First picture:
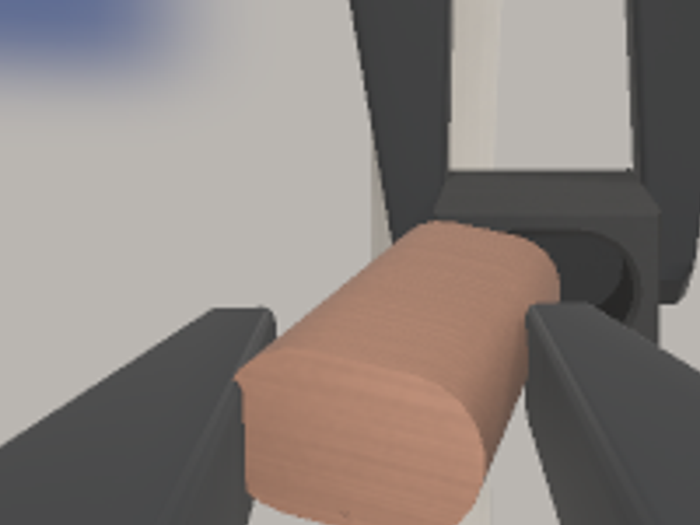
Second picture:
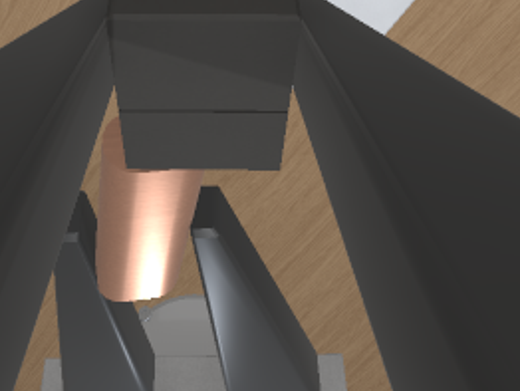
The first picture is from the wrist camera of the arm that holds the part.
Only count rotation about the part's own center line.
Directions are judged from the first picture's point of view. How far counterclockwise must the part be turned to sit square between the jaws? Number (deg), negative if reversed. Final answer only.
+11
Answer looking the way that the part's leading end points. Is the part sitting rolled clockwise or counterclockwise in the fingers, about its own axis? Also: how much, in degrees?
Clockwise, 11°
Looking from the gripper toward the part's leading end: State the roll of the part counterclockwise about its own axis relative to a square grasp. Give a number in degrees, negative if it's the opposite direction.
-11
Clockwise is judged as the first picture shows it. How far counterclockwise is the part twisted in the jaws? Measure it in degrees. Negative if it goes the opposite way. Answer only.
-11
